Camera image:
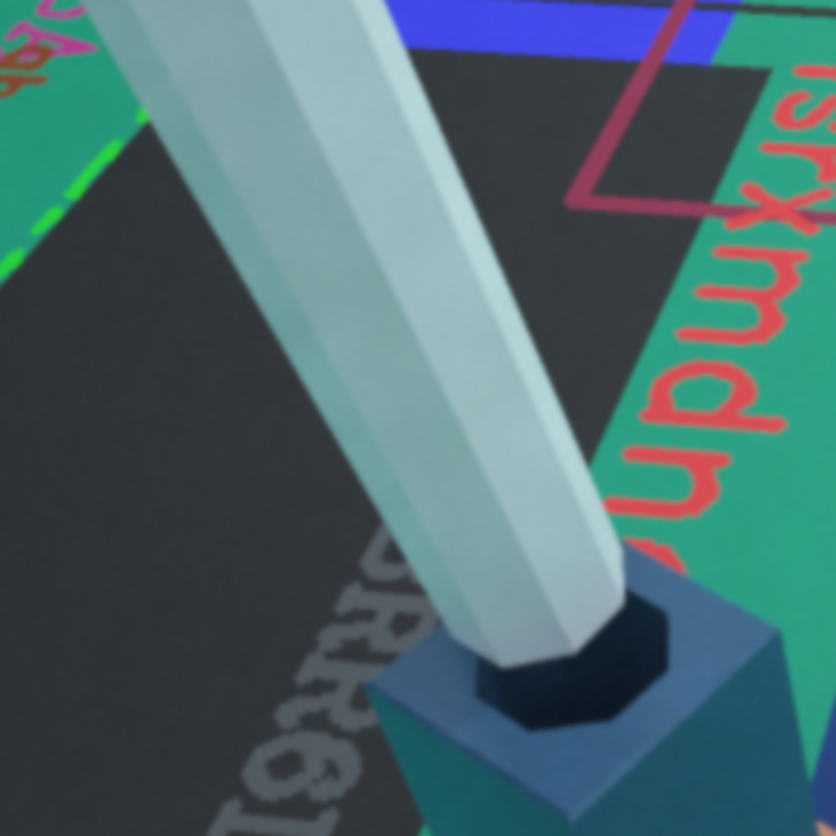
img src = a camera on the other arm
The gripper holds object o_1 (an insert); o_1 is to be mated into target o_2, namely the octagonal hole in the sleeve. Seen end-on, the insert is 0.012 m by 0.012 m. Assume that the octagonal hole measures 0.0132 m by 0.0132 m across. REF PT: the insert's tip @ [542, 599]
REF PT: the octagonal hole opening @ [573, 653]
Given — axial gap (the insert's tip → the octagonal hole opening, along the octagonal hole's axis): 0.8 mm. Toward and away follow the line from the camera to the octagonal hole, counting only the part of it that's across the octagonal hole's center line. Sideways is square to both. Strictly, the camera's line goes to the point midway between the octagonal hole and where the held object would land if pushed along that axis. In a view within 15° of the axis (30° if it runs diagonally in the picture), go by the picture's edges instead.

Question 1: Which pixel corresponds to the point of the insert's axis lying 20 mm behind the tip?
[444, 406]
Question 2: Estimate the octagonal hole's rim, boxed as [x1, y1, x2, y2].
[475, 582, 669, 730]
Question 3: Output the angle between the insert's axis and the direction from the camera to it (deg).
42
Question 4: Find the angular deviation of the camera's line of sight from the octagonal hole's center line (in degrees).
43
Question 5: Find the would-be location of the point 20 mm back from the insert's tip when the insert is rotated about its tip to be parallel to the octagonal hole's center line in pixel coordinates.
[472, 385]
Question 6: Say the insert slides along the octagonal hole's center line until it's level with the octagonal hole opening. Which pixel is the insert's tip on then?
[544, 606]
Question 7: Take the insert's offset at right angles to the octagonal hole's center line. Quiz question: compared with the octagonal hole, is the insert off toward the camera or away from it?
Away from it
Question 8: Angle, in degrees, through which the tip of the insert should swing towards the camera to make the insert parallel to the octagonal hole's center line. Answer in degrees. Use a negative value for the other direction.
3
